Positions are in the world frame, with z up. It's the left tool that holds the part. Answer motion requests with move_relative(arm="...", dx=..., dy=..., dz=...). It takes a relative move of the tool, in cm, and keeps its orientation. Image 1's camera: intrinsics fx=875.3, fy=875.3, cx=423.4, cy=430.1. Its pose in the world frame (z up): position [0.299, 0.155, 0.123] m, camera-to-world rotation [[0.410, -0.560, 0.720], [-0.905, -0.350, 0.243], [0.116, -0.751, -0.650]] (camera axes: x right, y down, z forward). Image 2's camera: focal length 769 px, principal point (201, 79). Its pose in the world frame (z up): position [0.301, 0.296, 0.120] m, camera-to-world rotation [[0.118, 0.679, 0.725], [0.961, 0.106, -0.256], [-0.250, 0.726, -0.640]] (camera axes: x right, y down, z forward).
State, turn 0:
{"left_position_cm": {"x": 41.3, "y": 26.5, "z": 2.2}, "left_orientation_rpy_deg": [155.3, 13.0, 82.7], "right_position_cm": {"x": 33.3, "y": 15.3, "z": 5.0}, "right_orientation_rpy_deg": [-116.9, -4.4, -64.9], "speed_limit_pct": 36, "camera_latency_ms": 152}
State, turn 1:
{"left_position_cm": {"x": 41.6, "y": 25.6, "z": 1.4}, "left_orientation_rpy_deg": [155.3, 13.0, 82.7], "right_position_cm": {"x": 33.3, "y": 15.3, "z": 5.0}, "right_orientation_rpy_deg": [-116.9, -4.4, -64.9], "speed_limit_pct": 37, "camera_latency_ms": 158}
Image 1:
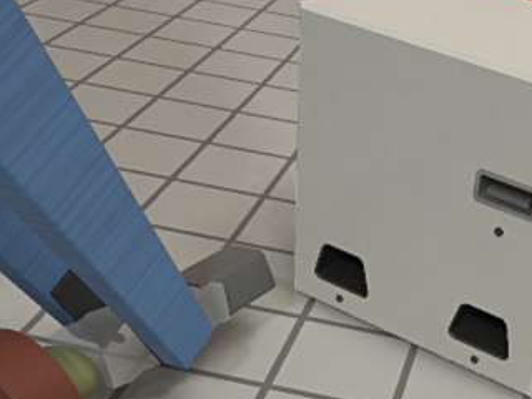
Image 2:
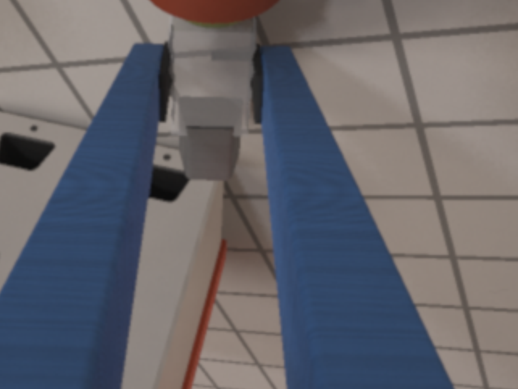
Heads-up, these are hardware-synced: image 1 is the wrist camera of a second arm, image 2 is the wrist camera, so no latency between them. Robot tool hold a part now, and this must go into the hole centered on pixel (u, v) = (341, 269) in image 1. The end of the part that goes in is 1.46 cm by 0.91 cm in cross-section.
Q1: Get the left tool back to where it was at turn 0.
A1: move_relative(arm="left", dx=-0.3, dy=0.9, dz=0.8)
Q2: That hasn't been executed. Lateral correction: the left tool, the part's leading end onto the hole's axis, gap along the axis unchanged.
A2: move_relative(arm="left", dx=-0.2, dy=-1.4, dz=-0.3)
